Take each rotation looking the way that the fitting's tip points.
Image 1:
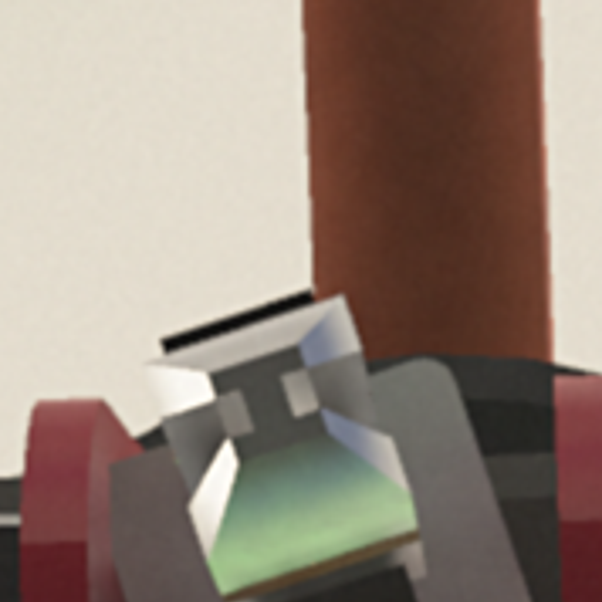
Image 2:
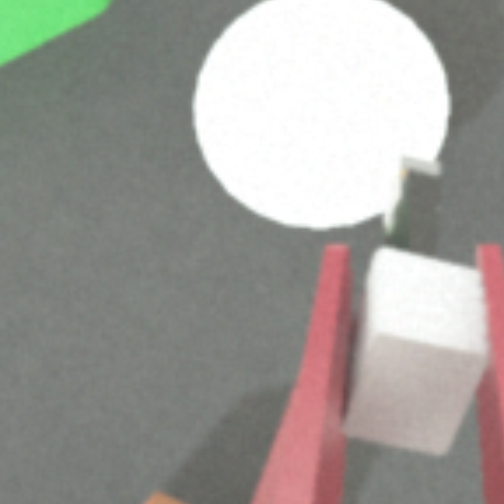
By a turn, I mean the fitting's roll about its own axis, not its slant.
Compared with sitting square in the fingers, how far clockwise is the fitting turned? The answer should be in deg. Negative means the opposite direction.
+17

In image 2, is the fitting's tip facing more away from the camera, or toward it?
Away

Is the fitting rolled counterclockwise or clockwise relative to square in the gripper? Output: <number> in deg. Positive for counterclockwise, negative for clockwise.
-17
